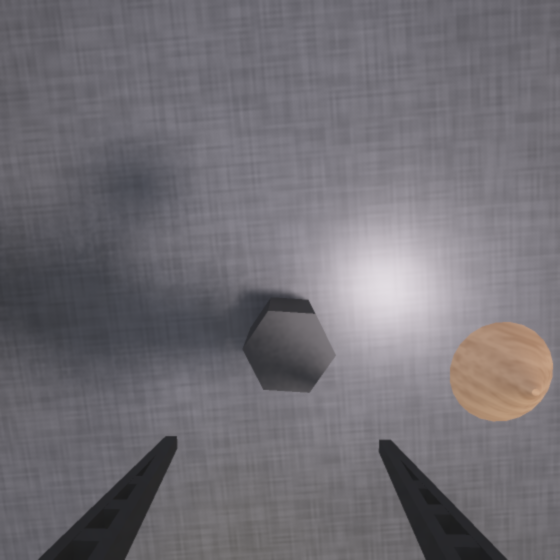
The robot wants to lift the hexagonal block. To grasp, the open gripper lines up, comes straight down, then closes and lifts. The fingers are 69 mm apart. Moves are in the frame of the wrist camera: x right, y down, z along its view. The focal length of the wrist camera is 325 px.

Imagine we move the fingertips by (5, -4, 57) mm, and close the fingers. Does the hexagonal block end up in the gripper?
No
